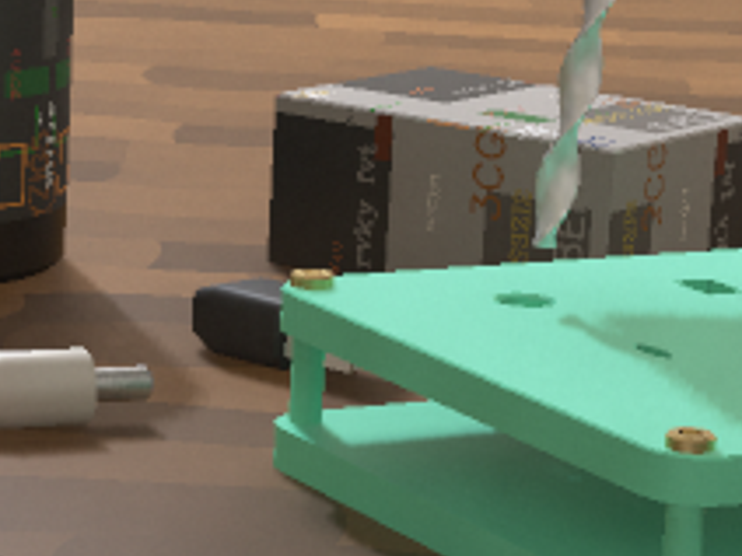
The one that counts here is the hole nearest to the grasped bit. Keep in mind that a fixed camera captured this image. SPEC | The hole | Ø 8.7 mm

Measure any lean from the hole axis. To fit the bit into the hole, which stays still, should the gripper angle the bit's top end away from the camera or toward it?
Angle the top end 8 degrees toward the camera.

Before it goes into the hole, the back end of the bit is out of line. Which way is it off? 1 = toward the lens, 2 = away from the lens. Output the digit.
2

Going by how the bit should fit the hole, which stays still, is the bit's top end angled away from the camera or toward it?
The top end is angled 8 degrees away from the camera.

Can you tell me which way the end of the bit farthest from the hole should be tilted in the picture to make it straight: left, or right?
Left

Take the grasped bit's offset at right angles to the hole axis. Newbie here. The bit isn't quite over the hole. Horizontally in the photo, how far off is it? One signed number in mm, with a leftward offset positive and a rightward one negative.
-2.2 mm

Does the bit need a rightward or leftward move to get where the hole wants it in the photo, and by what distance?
Leftward, 2.2 mm

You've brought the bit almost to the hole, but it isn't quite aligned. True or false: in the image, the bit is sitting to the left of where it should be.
False
